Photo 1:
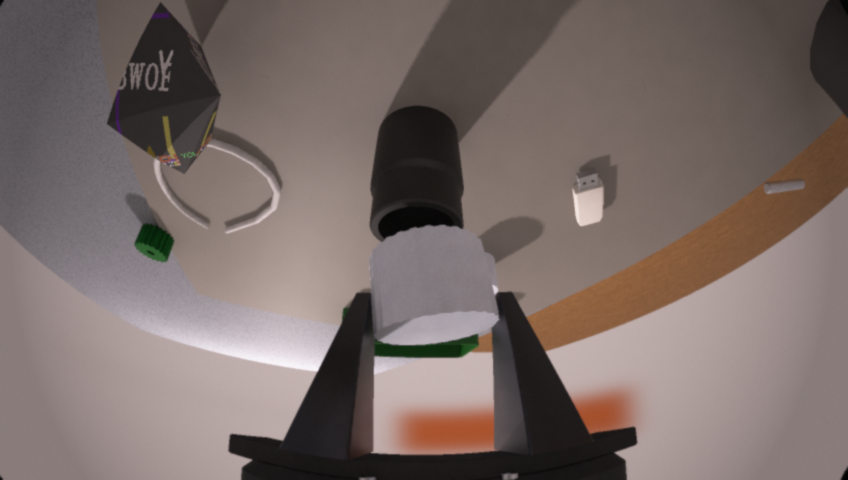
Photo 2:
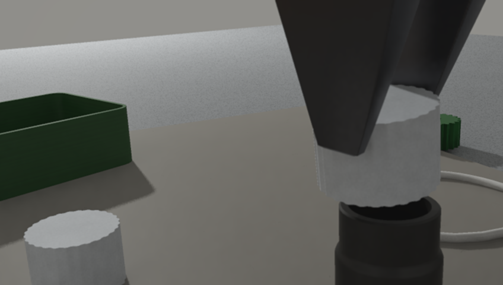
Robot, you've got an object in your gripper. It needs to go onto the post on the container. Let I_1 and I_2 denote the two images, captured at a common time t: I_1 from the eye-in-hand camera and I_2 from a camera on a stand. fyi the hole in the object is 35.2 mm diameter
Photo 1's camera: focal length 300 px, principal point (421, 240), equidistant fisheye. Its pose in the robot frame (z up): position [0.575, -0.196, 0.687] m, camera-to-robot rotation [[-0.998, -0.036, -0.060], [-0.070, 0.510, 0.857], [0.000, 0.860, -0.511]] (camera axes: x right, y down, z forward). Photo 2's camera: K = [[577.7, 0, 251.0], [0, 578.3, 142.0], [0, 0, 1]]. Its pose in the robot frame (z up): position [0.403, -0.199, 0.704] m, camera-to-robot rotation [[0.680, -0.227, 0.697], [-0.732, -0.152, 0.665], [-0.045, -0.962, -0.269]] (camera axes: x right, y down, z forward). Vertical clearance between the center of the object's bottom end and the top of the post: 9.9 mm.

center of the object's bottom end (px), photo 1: (426, 257)
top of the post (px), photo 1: (416, 229)
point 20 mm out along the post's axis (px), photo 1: (416, 280)
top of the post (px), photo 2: (389, 204)
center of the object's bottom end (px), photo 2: (377, 178)
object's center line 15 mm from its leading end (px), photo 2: (375, 137)
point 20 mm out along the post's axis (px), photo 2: (390, 148)
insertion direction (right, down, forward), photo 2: [0.05, 0.96, 0.27]
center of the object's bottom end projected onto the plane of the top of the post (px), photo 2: (377, 205)
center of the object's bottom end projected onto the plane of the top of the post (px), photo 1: (426, 233)
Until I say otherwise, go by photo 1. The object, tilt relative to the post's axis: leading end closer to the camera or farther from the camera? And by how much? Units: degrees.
closer, 0.1°
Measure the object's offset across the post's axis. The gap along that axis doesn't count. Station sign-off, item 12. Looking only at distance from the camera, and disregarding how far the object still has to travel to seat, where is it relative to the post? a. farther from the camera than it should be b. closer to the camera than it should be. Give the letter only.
a
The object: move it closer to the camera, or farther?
Closer
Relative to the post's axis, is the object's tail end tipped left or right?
right
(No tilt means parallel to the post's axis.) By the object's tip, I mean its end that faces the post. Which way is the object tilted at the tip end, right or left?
Left
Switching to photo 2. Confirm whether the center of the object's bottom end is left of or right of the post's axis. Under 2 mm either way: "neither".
left
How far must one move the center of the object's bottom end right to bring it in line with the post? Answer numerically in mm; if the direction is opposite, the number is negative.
4.0
